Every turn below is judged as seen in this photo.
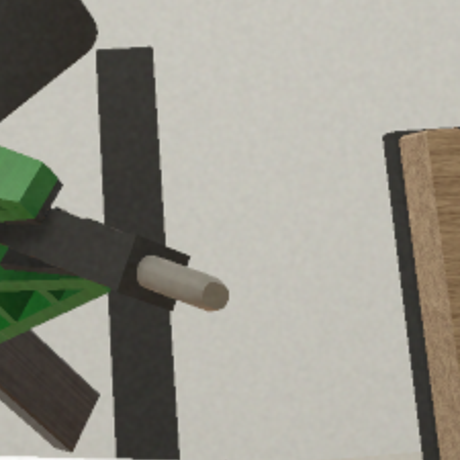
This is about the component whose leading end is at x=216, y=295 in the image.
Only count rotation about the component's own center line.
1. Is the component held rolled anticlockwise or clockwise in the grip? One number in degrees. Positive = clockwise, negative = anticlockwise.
-20
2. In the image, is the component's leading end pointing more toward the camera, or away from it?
Toward
